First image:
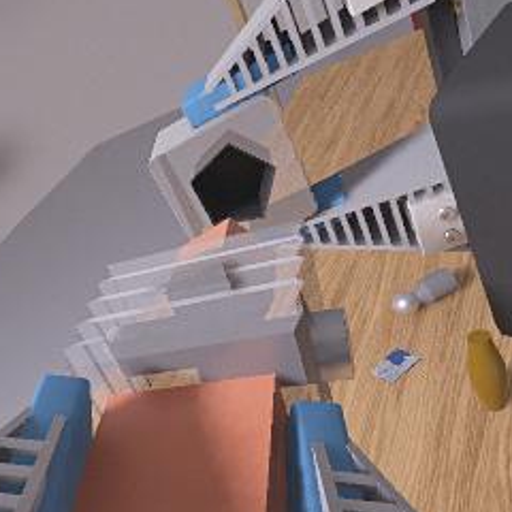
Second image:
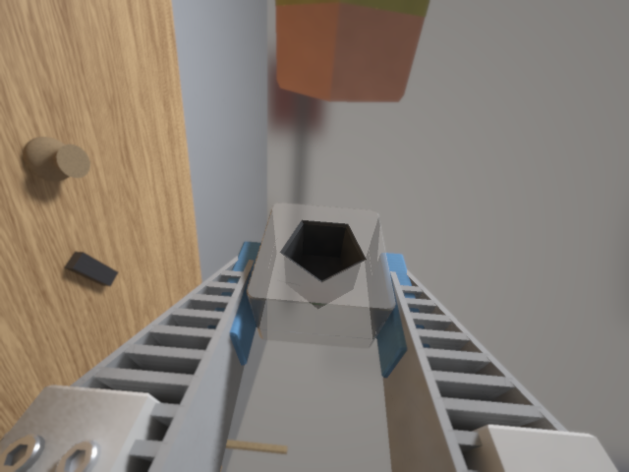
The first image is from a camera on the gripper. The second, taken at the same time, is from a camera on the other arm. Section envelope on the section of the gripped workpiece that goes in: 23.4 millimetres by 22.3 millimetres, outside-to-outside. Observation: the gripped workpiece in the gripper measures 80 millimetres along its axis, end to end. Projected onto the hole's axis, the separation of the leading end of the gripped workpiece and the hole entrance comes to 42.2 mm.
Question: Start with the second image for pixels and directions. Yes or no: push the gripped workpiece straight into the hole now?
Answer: No. Swing the gripped workpiece's rear end 7° towards the camera, pivoting on its leading end. Turn it 9° counterclockwise, as seen from its rear end. Shift the gripped workpiece 0.23 cm towards the camera. Then push it straight in.
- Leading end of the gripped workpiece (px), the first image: (228, 261)
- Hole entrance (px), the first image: (234, 188)
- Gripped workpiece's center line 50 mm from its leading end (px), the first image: (197, 410)
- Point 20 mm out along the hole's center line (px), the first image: (235, 217)
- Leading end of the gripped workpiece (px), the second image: (340, 92)
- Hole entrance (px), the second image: (323, 245)
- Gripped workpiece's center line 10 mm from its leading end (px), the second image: (348, 24)
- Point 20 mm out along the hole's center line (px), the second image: (329, 192)
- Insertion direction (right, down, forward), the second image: [-0.05, 0.70, 0.71]
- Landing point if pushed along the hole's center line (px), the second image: (323, 240)
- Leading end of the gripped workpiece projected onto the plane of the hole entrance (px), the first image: (227, 192)
